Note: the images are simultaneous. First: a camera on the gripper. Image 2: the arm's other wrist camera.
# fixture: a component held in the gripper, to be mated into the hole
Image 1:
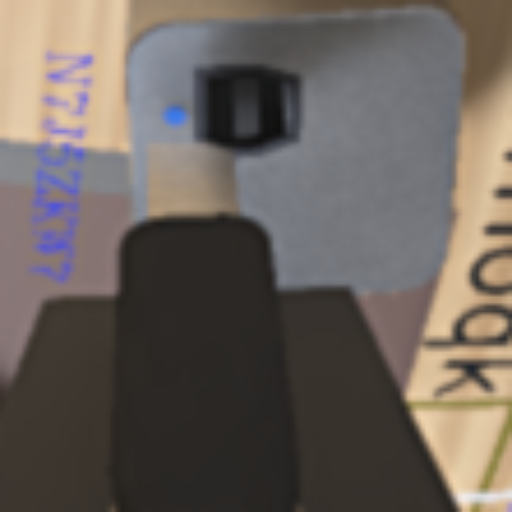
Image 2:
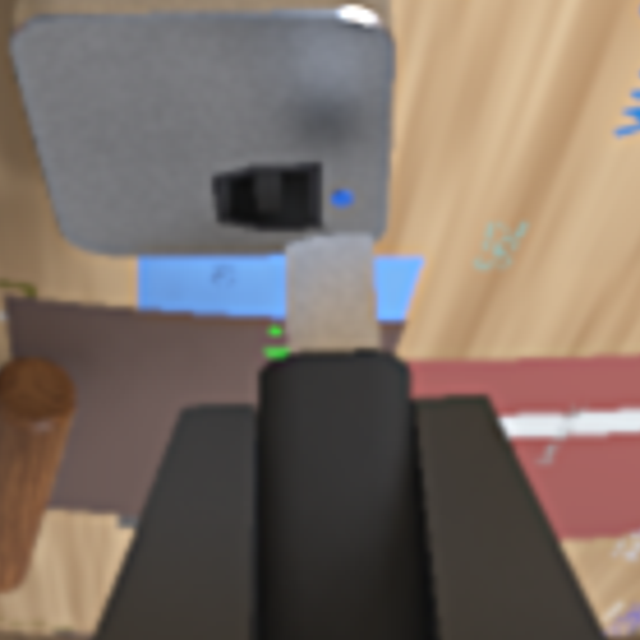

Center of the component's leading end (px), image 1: (192, 176)
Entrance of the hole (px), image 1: (247, 111)
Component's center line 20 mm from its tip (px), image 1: (198, 327)
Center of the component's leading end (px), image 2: (329, 258)
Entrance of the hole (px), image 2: (268, 198)
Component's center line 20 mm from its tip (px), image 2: (337, 467)
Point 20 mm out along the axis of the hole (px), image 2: (268, 391)
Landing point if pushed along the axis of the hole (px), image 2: (326, 187)
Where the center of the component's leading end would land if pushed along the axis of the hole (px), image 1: (190, 128)
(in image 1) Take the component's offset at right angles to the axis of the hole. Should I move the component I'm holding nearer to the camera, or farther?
I should move it nearer.
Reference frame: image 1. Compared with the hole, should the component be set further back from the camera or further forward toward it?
Further forward
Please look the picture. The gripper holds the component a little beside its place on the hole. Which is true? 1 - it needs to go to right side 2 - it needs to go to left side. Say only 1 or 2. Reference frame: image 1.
1
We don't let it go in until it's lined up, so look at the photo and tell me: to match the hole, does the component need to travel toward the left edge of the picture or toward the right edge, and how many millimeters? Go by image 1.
Toward the right edge, 5.4 mm
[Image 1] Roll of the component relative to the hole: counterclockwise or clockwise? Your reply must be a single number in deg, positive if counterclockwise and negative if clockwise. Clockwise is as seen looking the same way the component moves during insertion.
1
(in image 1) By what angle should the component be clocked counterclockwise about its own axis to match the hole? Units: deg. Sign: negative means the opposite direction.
-1
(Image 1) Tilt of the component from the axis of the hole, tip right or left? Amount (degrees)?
0°
